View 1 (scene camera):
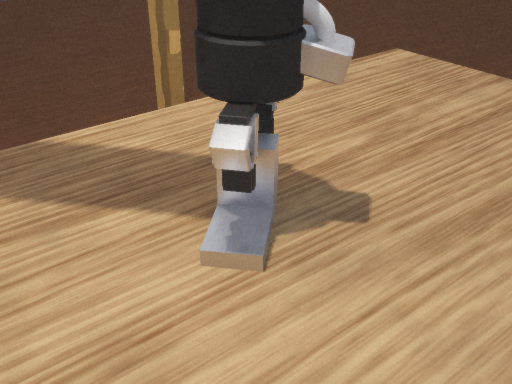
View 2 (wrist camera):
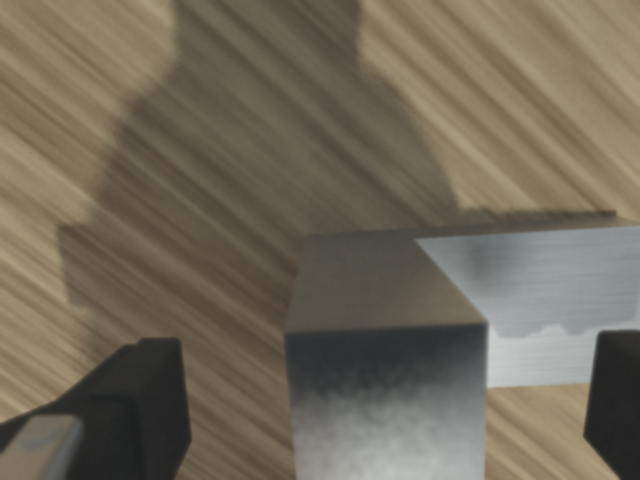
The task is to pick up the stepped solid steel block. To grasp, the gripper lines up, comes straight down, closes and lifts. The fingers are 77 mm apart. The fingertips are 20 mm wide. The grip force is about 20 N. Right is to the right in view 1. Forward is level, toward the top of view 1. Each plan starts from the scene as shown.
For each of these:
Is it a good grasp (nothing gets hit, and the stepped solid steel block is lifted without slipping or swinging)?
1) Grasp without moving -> Yes
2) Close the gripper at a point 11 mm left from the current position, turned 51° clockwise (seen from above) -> Yes
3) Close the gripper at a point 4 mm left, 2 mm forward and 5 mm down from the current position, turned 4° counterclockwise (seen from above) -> Yes
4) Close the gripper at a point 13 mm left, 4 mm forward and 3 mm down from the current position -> Yes
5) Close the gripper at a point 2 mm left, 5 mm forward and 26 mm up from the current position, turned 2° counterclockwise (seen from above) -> No
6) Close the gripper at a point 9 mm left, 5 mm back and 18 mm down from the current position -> Yes
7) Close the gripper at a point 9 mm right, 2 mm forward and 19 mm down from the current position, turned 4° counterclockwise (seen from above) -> Yes
